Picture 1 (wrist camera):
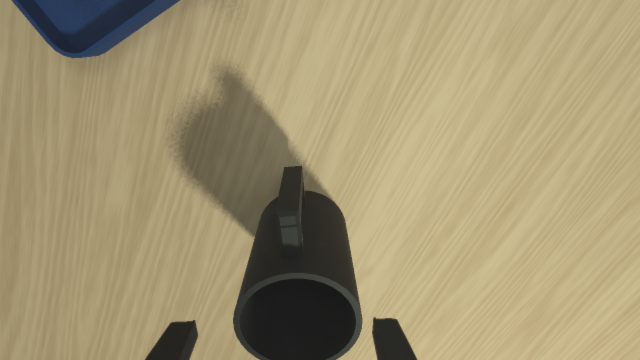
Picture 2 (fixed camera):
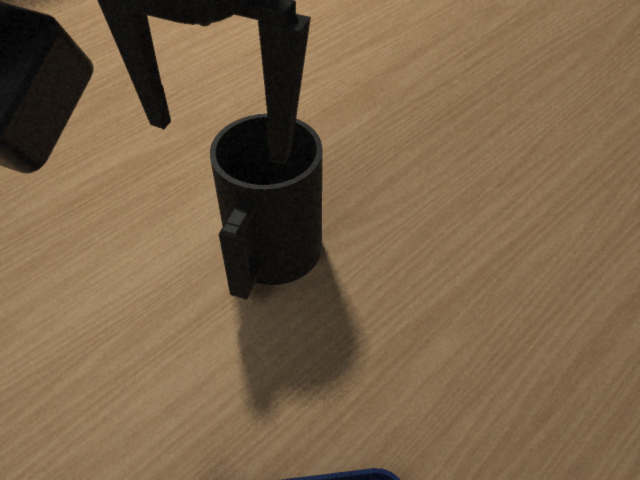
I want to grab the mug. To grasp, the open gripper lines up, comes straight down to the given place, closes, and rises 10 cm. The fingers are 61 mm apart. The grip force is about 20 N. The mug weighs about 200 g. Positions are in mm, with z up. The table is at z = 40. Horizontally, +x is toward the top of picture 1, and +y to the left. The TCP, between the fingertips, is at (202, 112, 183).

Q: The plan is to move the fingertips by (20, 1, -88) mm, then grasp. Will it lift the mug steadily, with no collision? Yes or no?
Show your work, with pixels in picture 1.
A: Open fingertips: (238, 174) and (346, 173)
Their height above the table: 55 mm
Way in: clear.
Between the pads: nothing. They close 5 mm to the side of it.
Answer: No

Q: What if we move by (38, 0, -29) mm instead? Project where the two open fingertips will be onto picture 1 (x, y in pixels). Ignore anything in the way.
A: (205, 191) and (366, 190)

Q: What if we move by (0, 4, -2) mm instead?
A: (187, 324) and (361, 321)
